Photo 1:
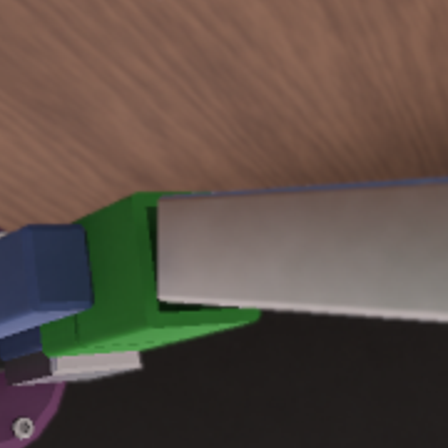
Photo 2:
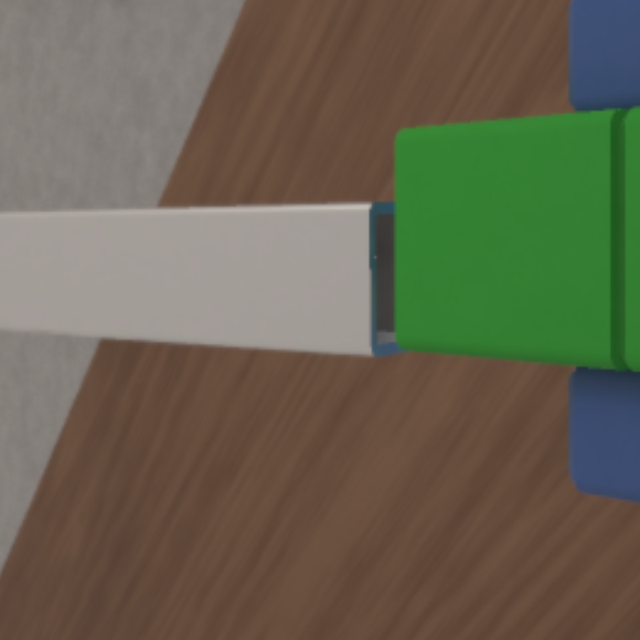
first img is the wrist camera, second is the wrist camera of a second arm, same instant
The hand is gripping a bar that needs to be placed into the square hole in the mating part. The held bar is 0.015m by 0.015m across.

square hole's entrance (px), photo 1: [197, 257]
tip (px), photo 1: [201, 248]
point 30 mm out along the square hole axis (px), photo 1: [321, 214]
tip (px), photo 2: [408, 276]
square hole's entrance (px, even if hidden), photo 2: [465, 239]
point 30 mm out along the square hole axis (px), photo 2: [248, 239]
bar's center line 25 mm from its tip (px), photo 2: [208, 273]
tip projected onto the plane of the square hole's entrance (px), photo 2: [466, 278]
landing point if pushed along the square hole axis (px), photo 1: [176, 257]
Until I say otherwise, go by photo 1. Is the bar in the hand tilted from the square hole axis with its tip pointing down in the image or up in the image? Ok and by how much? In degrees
11° up
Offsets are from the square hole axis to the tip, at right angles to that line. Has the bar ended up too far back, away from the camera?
No
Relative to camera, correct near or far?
Far
